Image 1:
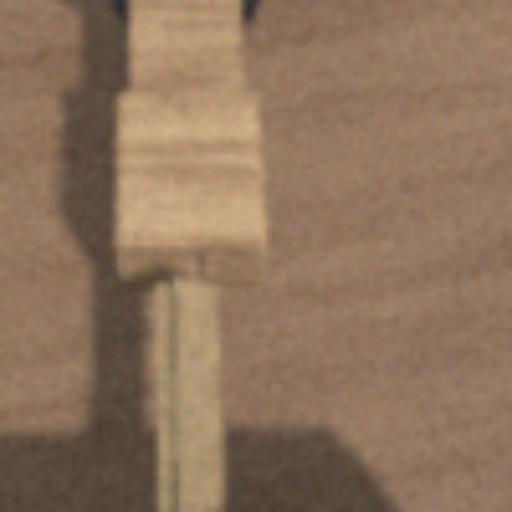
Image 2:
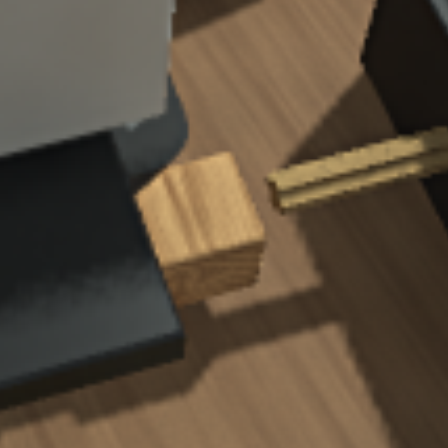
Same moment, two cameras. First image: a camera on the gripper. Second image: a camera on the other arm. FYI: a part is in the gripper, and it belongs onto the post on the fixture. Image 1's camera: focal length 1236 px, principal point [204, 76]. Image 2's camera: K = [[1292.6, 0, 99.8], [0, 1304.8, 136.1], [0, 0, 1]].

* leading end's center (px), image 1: [191, 268]
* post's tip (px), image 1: [187, 287]
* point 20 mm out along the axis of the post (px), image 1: [183, 126]
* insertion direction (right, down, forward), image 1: [0.03, 0.89, -0.46]
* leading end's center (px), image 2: [243, 218]
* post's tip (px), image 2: [274, 194]
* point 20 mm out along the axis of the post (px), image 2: [157, 225]
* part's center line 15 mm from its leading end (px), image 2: [158, 241]
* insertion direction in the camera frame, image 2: [0.96, -0.24, 0.16]
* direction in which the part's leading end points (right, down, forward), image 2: [0.96, -0.24, 0.16]
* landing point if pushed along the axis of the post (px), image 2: [268, 211]
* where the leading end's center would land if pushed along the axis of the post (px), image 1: [192, 304]
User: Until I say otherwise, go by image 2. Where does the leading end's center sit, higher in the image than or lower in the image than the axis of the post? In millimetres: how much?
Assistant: lower, 2.5 mm
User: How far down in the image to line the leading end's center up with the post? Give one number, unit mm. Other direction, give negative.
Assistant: -2.5
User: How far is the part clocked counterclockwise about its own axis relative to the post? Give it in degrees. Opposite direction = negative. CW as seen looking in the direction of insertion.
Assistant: 0.0
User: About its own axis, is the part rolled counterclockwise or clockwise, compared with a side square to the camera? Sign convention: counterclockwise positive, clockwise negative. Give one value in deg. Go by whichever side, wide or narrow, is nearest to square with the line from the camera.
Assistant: 26.5
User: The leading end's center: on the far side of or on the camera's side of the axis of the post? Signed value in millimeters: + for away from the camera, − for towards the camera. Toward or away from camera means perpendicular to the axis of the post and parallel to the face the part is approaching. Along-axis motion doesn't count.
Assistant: 6.1
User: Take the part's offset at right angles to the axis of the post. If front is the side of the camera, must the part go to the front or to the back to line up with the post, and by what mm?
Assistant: To the front, 6.1 mm.
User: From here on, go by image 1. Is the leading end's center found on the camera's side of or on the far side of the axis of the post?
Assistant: far side
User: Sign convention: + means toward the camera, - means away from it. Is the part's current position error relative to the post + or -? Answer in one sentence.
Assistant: The error is -.
